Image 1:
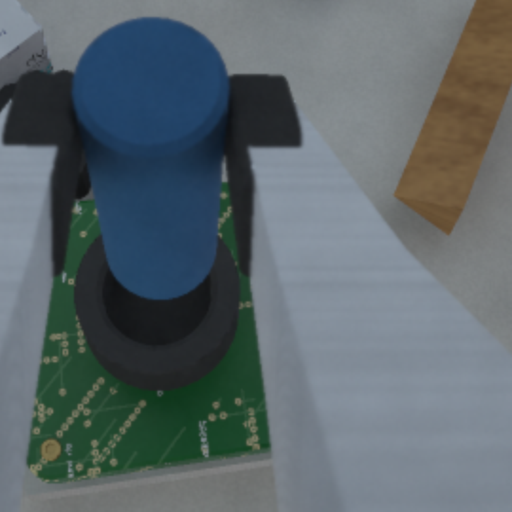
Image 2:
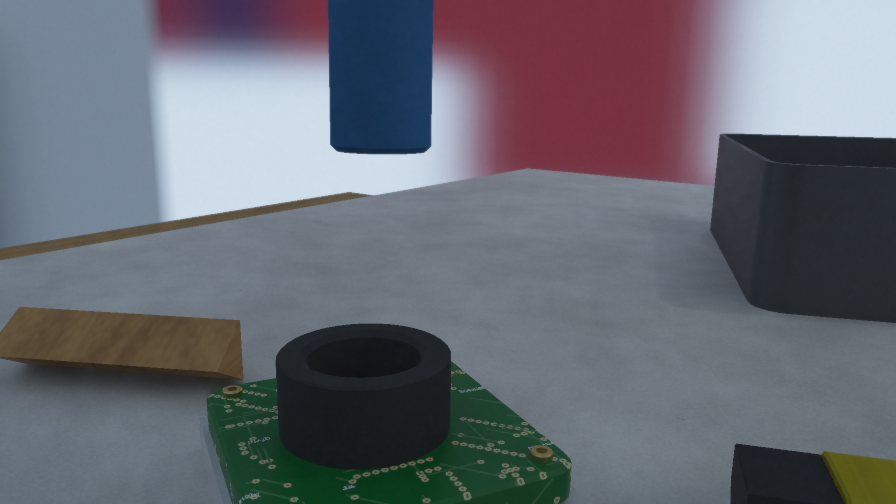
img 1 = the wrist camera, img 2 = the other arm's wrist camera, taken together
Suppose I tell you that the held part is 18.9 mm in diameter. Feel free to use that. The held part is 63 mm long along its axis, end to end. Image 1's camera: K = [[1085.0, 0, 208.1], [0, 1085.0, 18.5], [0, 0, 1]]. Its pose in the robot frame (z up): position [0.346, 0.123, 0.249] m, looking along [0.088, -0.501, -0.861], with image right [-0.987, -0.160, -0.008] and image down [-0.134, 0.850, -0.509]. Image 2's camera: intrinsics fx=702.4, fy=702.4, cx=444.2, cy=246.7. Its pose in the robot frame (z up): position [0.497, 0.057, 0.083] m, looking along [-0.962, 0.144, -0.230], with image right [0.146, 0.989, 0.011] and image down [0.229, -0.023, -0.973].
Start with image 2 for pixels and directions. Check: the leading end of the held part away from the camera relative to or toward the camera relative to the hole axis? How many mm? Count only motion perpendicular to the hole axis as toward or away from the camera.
Away, 3.5 mm

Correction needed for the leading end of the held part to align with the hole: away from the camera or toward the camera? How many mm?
Toward, 3.5 mm

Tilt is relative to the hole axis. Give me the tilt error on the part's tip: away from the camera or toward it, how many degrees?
Toward the camera, 2°

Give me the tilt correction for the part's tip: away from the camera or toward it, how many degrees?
Away from the camera, 2°

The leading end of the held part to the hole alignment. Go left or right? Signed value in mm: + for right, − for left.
-3.6

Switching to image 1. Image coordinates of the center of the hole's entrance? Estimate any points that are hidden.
(157,288)

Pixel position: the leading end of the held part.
(161,246)

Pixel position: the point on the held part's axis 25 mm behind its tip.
(157,194)

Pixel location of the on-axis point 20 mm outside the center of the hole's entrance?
(151,256)

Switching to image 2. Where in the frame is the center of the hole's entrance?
(364,351)

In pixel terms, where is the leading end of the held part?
(381,151)

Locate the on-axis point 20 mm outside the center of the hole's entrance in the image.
(362,252)

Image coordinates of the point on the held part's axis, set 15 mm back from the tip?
(381,68)

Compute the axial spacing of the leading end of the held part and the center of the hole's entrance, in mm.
38.6 mm

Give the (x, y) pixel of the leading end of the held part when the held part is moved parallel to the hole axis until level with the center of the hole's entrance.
(382,344)

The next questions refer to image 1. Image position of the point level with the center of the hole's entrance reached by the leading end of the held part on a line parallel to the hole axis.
(169,309)
